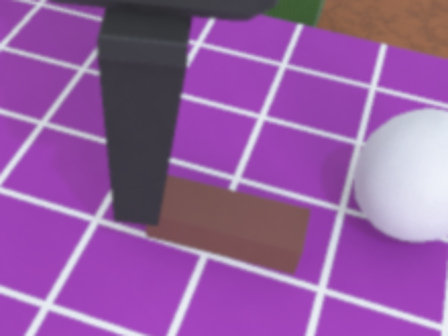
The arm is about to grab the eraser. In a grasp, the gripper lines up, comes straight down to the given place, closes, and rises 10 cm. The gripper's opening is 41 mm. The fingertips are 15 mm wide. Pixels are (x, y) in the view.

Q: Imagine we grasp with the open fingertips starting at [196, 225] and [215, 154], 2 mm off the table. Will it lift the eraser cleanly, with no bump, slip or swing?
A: No.
